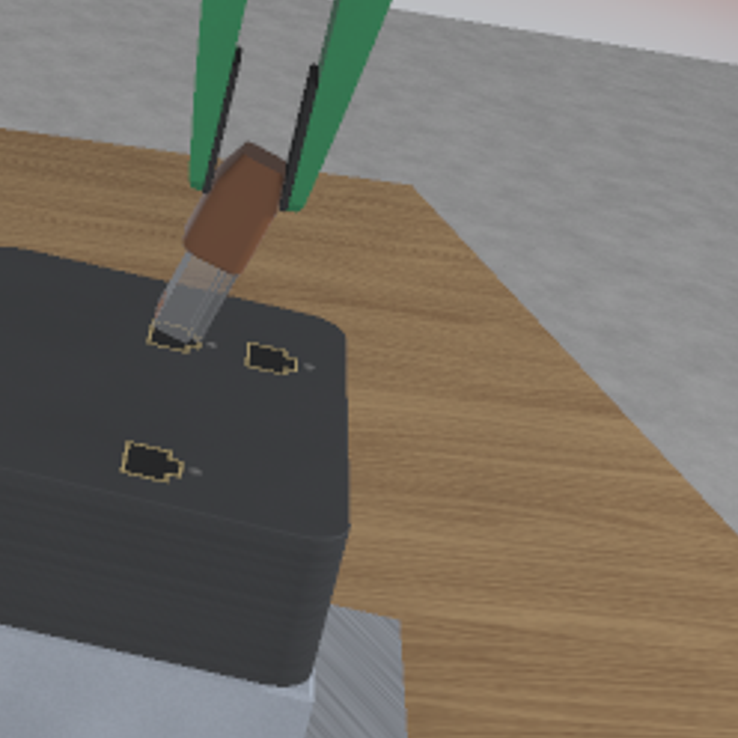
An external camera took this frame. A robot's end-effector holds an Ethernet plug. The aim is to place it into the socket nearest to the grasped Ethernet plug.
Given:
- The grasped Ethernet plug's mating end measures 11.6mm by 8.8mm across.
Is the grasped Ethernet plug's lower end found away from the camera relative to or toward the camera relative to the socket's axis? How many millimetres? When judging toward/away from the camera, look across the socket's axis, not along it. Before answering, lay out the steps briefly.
Tip at [171, 324], socket at [146, 461]
Gap along the axis ≈ 26.3 mm
Pushed straight in, it lands at [139, 461]
Its miss has a component of 1.7 px toward the camera
Scale that way ≈ 2.36 px/mm
Offset = 1.7 / 2.36 = 0.7 mm
=> Toward, 0.7 mm

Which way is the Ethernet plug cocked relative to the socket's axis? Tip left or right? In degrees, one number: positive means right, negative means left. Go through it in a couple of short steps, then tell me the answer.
Tip at [171, 324]
30 mm back along its center line: [253, 178]
If it were straight, that would be at [210, 161]
The difference has a component of 46.5 px right
At about 5.93 px/mm, that's 46.5 / 5.93 = 7.8 mm
Its rear end leans asin(7.8 / 30) = 15° that way, so its tip points left
=> -15

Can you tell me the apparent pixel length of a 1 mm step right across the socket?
5.7
